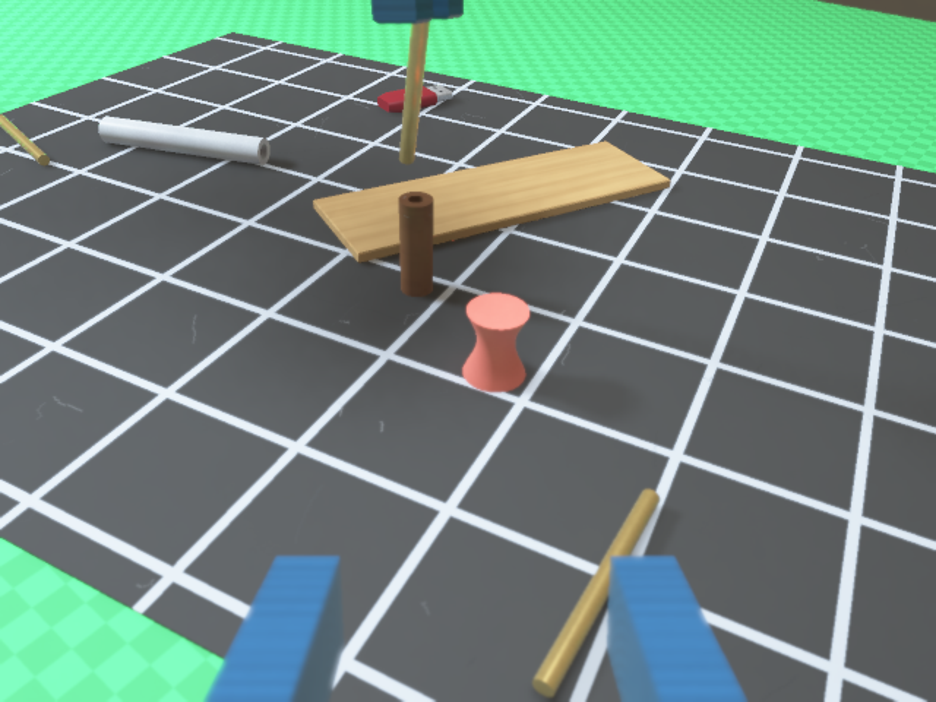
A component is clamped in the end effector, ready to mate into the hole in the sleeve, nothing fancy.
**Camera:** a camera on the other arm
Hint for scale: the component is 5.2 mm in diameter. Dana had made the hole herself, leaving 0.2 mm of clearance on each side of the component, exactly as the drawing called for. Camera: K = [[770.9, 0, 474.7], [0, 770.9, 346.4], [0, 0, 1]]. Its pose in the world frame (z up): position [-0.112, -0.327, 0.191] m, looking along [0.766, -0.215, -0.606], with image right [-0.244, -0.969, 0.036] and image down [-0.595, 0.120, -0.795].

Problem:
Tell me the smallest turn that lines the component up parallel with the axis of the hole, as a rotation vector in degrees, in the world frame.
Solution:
[-2, 22, 0]
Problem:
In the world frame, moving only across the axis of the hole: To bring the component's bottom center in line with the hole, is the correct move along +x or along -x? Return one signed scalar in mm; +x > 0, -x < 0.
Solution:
-1.1
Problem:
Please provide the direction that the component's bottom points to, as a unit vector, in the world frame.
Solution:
[0.37, 0.03, -0.93]
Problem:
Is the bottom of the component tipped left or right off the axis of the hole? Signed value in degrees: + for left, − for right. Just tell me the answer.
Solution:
5.2
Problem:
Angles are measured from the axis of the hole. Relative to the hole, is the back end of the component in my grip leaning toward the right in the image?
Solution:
Yes
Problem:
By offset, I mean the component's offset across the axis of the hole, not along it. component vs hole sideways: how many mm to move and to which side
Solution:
3.0 mm, right
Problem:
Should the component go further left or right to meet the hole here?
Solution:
right
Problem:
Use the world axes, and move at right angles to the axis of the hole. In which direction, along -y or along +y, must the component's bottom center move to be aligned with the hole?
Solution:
-y
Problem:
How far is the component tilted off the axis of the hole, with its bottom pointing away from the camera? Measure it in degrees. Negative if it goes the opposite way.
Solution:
21.0
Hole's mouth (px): (416, 199)
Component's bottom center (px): (406, 158)
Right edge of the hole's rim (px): (423, 199)
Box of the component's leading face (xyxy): [398, 153, 414, 164]
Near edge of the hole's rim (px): (416, 202)
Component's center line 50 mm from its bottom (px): (419, 30)
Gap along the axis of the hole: 14.7 mm
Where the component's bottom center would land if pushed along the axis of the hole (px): (407, 198)
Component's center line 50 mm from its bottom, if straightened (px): (403, 1)
